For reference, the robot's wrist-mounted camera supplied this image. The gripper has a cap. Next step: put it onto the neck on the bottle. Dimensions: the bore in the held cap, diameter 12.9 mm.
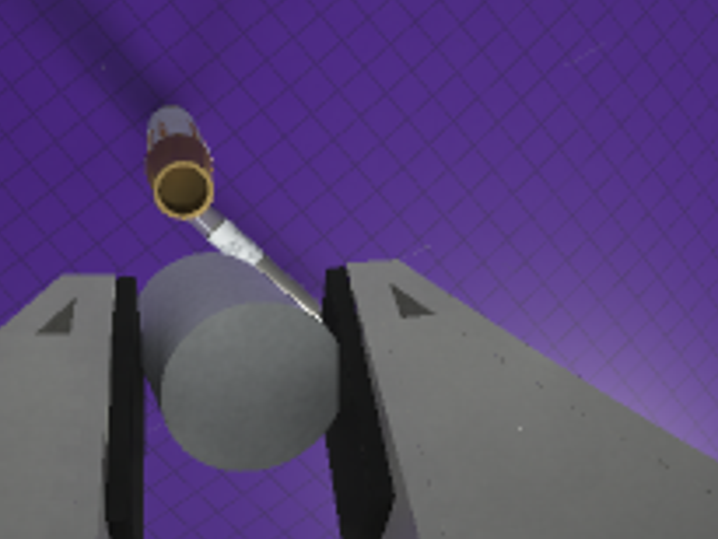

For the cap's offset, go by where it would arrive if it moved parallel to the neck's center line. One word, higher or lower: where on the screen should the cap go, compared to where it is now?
higher

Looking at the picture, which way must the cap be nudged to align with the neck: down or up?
Up

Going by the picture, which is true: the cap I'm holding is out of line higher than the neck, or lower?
lower

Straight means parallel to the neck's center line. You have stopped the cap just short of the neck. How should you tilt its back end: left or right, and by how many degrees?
Left, 8°

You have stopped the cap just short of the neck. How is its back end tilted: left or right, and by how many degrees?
Right, 8°

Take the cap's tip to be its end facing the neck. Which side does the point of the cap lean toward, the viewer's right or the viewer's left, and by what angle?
The viewer's left, 8°
